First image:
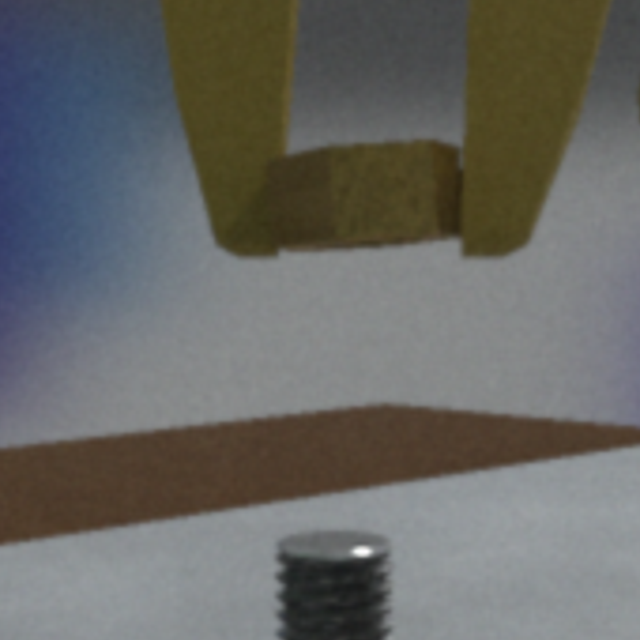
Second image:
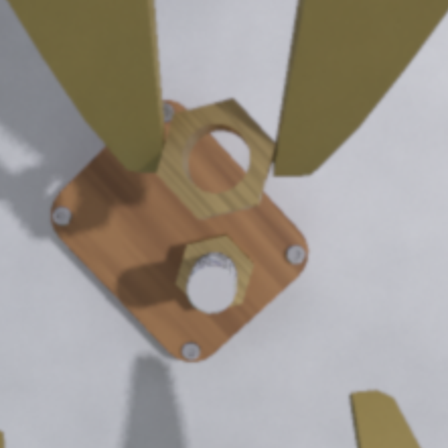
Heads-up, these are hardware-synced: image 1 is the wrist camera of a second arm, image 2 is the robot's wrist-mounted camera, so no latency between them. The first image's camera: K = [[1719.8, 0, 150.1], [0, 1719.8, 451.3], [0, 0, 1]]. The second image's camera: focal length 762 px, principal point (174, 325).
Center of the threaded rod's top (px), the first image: (334, 540)
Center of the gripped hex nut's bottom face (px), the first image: (369, 244)
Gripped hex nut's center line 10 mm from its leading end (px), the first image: (363, 154)
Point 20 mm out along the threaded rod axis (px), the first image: (331, 338)
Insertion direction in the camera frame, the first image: [0.03, 0.99, 0.13]
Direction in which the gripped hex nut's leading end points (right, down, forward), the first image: [0.07, 1.00, 0.06]
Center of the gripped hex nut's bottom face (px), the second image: (219, 163)
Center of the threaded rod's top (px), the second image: (210, 289)
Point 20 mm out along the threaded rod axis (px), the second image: (207, 301)
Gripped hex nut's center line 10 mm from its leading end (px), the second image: (215, 158)
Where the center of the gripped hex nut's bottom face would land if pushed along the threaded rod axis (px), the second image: (222, 167)
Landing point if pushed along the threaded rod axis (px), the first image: (371, 495)

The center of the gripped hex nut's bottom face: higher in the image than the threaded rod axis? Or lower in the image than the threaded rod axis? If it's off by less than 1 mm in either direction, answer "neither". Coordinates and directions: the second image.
Higher

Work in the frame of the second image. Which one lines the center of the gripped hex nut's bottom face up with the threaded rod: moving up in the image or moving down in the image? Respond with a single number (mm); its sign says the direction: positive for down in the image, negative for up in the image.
28

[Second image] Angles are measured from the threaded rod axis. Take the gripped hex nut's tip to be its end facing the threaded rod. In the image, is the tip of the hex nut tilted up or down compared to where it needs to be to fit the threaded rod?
down

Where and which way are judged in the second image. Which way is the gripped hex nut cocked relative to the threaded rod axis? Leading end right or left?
Right

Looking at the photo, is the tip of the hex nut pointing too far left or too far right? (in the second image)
It's pointing too far right.

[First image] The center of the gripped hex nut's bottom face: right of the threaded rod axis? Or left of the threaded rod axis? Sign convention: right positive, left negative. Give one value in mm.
4

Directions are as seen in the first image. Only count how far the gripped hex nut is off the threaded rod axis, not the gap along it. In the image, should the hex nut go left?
Yes
